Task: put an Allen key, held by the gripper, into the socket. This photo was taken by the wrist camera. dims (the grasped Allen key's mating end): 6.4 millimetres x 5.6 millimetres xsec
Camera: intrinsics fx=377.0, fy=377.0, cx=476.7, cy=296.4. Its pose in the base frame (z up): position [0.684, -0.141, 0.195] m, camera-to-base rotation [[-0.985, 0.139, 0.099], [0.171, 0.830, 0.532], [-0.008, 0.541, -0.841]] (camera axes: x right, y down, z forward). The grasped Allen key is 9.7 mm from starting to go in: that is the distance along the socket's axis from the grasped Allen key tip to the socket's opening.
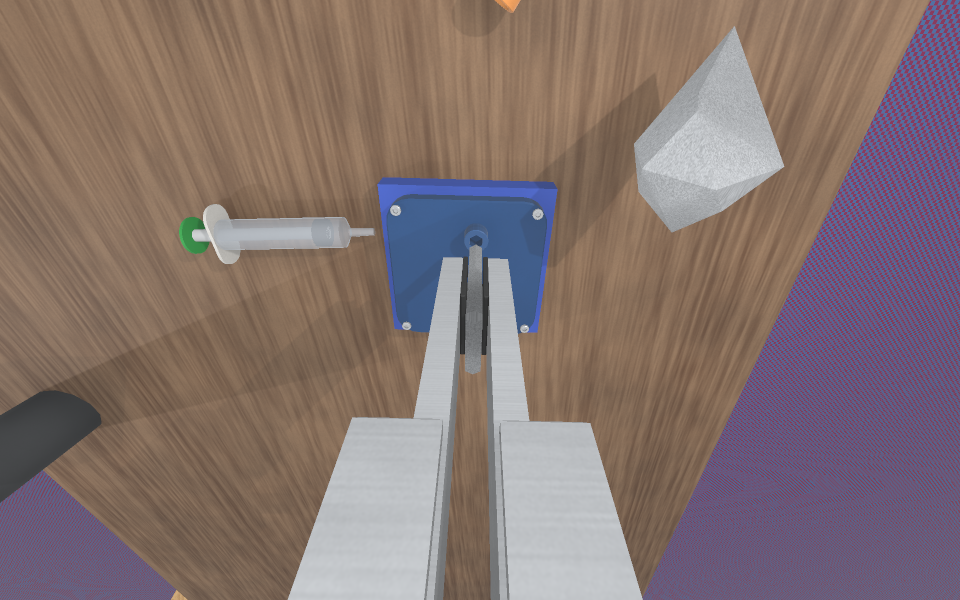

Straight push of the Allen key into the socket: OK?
Yes. It's lined up and straight, so push it straight in.

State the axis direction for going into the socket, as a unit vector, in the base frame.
[0.00, 0.00, -1.00]

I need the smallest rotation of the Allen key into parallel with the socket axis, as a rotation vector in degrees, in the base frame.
[0, 0, 0]

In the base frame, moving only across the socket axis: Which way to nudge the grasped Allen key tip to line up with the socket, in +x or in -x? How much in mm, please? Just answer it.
0.0 mm

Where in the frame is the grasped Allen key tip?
[475, 250]

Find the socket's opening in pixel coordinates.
[476, 241]

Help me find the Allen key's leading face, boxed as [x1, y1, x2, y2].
[469, 244, 481, 256]

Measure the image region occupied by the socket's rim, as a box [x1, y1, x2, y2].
[469, 235, 482, 247]

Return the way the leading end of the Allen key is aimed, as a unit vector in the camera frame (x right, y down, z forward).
[0.01, -0.54, 0.84]

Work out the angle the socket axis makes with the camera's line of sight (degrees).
24°

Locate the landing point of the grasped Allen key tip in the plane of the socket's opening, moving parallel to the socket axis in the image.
[476, 241]
